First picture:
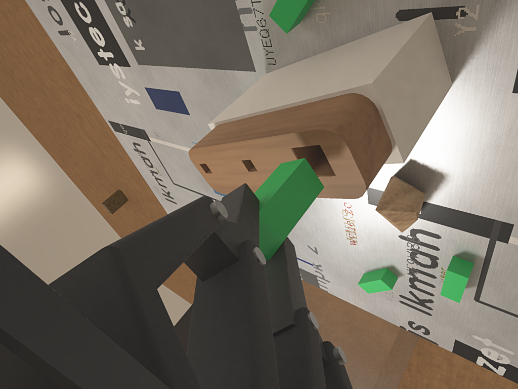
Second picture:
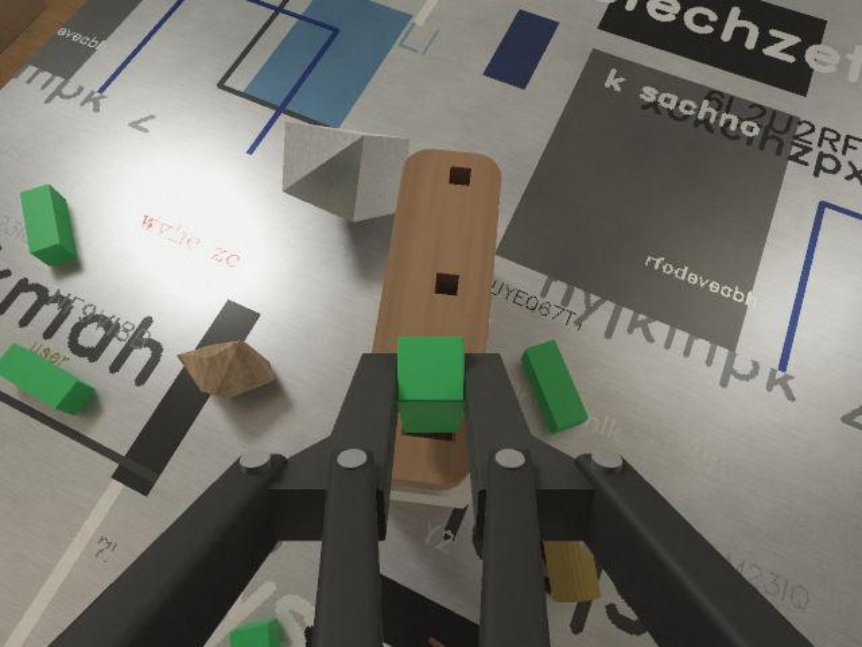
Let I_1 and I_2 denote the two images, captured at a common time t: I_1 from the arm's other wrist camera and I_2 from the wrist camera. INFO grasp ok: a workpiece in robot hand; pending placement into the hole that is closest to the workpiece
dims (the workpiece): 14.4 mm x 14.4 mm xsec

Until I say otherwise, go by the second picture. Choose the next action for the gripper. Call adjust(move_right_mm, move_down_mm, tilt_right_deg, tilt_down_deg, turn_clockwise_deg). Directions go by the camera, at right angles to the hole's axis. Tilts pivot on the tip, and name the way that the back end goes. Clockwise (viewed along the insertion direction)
adjust(0.0, 0.0, 0, 0, 7)
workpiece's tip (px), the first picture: (302, 174)
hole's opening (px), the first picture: (312, 161)
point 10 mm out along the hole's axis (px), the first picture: (300, 177)
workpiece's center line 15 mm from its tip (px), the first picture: (281, 199)
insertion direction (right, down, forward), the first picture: [0.58, -0.66, 0.47]
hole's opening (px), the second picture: (431, 412)
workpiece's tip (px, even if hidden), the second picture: (430, 406)
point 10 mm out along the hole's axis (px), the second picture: (431, 405)
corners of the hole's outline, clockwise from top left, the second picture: (409, 385), (458, 391), (453, 441), (402, 434)
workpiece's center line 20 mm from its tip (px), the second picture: (430, 389)
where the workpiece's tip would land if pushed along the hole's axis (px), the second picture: (430, 412)
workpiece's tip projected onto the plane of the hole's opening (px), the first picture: (312, 161)
